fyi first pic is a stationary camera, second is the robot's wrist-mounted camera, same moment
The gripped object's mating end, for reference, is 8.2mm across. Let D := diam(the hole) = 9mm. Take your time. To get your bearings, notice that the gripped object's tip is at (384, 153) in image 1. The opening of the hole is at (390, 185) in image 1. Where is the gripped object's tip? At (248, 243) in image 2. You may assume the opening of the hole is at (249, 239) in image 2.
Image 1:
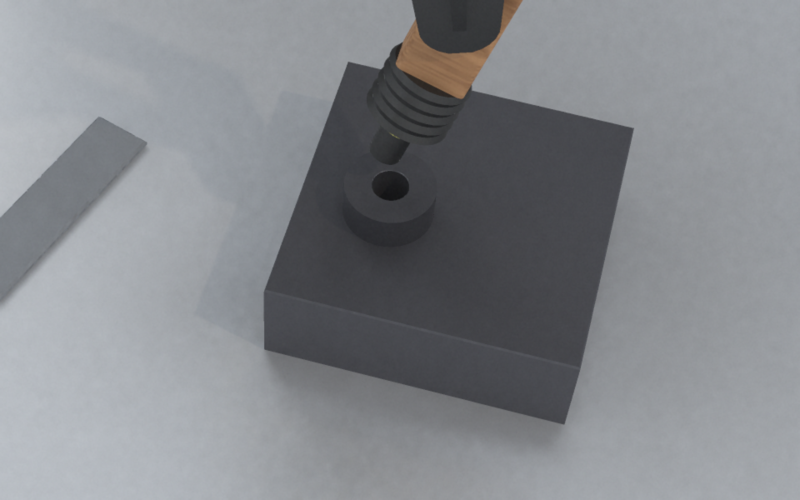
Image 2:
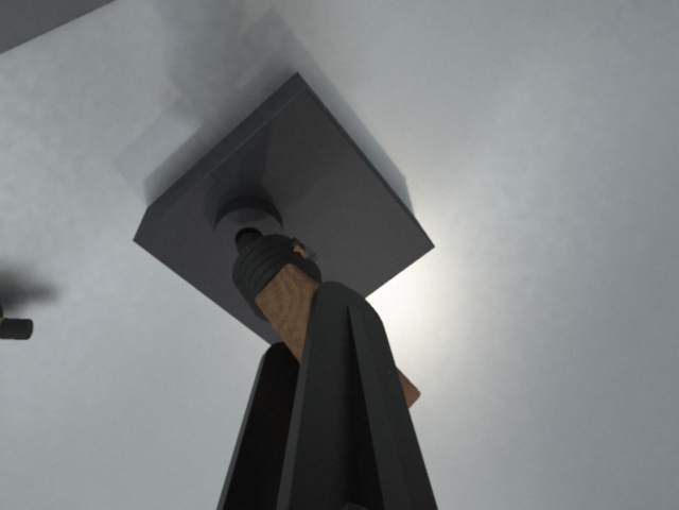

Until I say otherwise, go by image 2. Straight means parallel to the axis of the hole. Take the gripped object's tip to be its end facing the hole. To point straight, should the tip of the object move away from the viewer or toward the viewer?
away

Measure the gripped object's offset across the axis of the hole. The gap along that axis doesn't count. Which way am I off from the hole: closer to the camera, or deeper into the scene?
Closer to the camera.

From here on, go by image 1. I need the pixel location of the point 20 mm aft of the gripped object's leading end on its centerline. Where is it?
(419, 92)

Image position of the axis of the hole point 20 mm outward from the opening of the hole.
(395, 132)

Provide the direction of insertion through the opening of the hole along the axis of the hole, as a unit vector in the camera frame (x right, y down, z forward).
[-0.06, 0.58, 0.81]

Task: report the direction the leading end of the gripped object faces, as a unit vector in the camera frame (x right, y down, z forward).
[-0.41, 0.66, 0.62]

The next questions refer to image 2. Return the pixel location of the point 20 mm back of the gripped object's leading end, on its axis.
(278, 279)

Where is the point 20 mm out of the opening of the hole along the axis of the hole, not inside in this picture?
(249, 273)

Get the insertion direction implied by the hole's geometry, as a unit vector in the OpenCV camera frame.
[-0.16, -0.51, 0.84]

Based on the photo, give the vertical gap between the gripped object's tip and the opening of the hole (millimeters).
8.7

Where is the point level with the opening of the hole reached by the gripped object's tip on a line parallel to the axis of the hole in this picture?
(248, 230)

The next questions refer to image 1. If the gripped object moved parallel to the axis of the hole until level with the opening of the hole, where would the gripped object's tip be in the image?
(382, 175)
